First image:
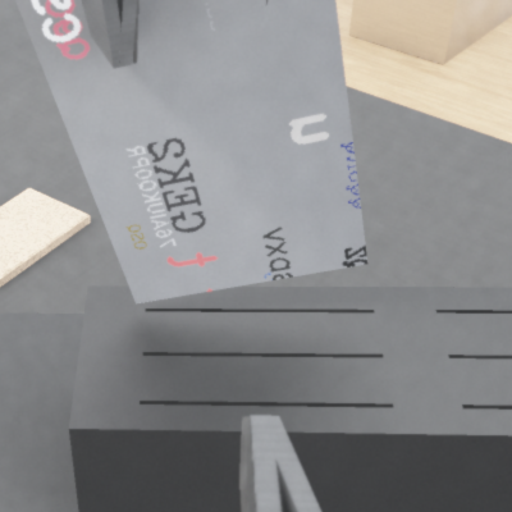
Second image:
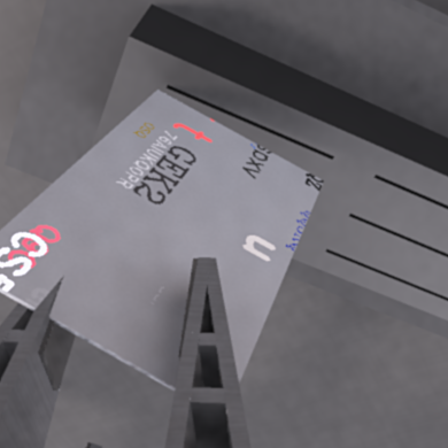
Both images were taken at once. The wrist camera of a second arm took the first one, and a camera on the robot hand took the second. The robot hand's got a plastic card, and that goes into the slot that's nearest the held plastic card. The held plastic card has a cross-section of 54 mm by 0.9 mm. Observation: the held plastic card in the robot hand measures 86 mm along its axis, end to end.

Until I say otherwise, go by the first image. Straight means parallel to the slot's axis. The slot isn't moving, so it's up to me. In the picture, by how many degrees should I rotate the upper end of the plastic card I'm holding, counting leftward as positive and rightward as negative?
-12°
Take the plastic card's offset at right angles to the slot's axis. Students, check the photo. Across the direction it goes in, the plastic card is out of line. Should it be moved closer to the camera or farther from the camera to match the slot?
Farther
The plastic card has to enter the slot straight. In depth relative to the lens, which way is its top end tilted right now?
Toward the lens
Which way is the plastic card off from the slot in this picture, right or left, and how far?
Left, 2.8 mm
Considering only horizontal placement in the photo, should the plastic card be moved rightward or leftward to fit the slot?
It should be moved rightward.
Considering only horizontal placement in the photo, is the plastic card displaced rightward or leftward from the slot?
It's displaced leftward.
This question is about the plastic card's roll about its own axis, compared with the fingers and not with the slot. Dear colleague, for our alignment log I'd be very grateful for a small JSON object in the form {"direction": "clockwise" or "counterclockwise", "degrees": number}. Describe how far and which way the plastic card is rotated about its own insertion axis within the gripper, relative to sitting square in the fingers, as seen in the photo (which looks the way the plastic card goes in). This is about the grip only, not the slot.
{"direction": "clockwise", "degrees": 25}
